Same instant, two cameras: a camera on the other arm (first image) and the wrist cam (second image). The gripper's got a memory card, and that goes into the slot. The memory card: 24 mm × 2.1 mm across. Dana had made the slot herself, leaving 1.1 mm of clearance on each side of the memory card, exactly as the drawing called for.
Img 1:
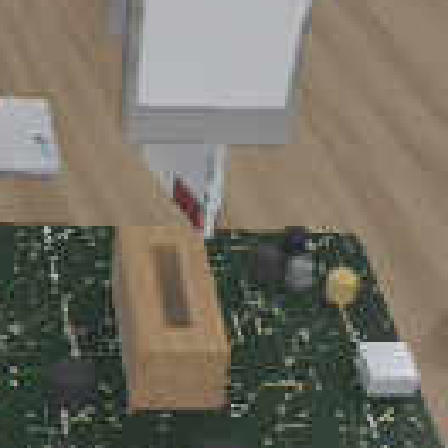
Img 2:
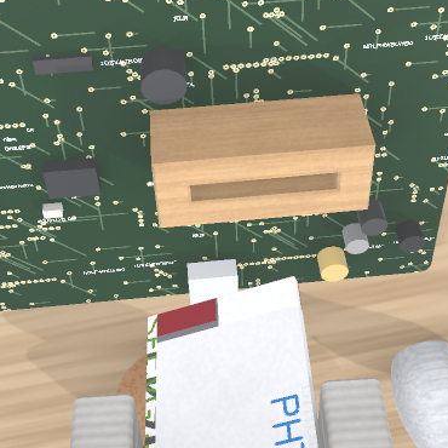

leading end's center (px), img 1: [176, 197]
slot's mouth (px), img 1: [170, 283]
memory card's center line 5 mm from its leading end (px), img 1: [179, 171]
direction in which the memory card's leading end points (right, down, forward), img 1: [-0.11, 0.69, 0.72]
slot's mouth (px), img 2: [264, 189]
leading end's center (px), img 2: [222, 299]
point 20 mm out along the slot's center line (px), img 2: [279, 282]
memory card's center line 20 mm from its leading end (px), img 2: [229, 423]
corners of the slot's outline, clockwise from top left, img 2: [190, 187], [338, 174], [337, 191], [191, 203]
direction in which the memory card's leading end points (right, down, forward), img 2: [-0.05, -0.63, 0.77]
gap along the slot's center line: 24 mm
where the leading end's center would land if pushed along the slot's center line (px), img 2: [210, 183]
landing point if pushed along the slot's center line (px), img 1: [162, 314]

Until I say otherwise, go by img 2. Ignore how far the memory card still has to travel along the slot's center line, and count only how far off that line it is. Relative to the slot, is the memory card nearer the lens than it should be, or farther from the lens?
Nearer

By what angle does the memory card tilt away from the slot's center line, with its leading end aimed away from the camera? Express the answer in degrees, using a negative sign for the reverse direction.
2

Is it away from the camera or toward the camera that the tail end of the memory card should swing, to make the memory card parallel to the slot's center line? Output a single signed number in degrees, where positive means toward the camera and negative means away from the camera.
-2

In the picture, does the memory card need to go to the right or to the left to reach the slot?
It needs to go to the right.

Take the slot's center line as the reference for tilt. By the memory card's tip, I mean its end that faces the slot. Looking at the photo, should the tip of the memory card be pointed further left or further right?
It should be pointed further left.

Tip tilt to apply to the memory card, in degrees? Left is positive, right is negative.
+2°

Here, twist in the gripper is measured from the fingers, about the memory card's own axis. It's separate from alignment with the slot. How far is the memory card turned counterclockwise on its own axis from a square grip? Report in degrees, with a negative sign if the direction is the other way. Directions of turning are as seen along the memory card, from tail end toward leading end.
19

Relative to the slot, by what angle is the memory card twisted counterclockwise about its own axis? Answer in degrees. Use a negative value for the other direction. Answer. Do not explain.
19

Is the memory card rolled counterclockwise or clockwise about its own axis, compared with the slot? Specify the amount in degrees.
counterclockwise, 19°

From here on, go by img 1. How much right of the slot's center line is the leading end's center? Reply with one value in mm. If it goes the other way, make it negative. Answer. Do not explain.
-1
